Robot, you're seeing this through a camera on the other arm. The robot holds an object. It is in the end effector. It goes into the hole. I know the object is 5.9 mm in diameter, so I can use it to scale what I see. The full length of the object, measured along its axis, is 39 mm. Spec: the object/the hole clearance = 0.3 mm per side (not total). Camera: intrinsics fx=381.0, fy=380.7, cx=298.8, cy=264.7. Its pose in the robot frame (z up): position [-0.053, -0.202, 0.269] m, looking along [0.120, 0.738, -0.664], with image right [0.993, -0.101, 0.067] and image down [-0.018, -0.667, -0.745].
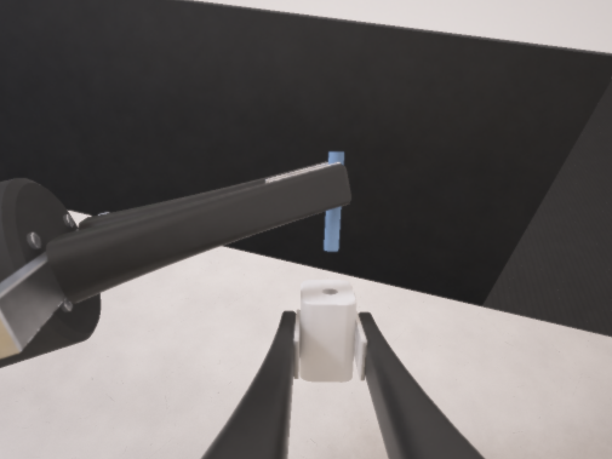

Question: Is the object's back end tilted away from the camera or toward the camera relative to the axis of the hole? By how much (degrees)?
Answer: away, 2°
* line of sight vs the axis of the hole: 69°
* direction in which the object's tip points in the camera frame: [-0.03, 0.97, 0.26]
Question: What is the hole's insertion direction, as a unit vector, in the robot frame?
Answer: [0.01, -0.42, -0.91]
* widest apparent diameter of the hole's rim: 17 px
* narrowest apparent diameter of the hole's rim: 6 px
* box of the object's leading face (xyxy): [324, 248, 338, 251]
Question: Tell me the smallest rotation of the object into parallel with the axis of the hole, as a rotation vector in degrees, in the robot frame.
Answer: [2, -1, 1]
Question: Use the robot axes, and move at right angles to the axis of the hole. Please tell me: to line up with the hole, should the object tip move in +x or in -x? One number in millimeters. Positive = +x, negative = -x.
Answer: -2.1
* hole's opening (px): (329,291)
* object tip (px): (331,249)
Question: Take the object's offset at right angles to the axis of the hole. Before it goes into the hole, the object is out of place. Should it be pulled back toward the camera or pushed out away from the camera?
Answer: Pulled back
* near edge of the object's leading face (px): (331,251)
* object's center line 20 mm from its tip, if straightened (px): (332,201)
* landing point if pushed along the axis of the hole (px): (329,282)
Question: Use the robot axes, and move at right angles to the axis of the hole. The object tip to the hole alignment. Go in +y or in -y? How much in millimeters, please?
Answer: -y, 9.3 mm
